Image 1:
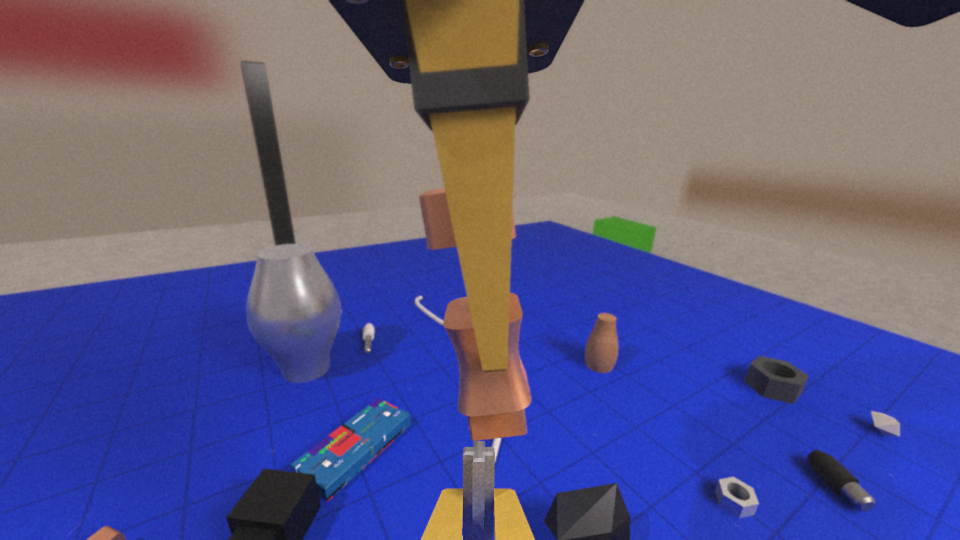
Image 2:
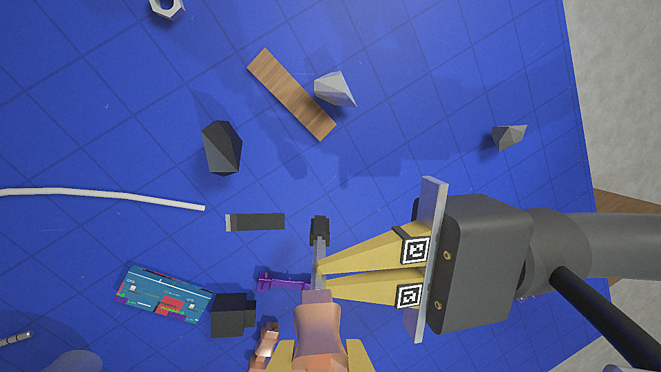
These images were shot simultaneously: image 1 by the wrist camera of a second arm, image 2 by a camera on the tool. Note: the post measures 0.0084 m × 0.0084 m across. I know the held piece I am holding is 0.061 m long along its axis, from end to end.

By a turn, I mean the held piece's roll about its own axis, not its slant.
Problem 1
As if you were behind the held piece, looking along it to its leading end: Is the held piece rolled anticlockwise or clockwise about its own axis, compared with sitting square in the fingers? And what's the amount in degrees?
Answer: Clockwise, 0.3 degrees
